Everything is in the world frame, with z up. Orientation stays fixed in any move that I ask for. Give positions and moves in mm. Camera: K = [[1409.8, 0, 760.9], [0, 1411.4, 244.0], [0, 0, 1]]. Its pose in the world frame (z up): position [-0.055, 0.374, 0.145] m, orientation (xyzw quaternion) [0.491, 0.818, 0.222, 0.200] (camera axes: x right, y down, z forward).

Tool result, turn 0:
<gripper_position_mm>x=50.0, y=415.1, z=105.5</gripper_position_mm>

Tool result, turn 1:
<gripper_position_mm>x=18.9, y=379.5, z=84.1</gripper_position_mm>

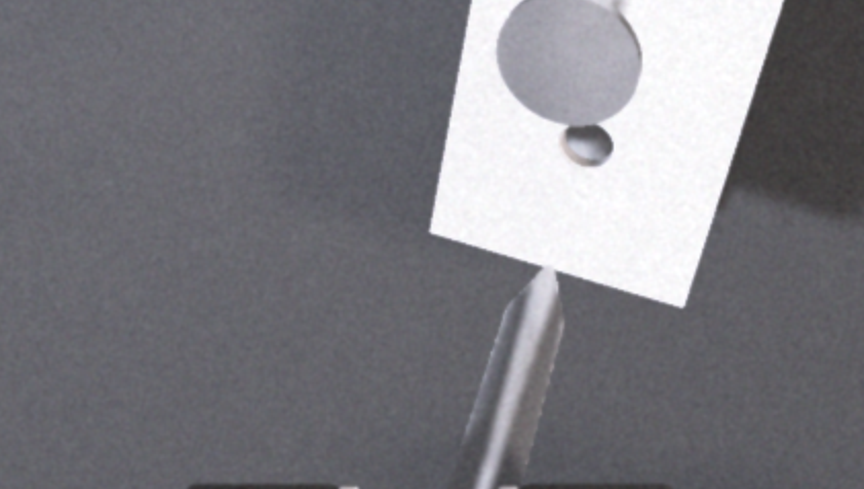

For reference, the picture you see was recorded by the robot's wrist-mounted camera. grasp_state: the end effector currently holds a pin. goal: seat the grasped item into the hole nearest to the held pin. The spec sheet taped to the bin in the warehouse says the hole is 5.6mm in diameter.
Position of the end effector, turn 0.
x=50.0, y=415.1, z=105.5

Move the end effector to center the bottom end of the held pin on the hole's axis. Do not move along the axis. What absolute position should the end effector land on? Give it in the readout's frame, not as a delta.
x=25.2, y=378.8, z=84.1

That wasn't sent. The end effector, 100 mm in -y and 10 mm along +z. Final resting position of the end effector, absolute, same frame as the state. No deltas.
x=18.9, y=279.5, z=94.1
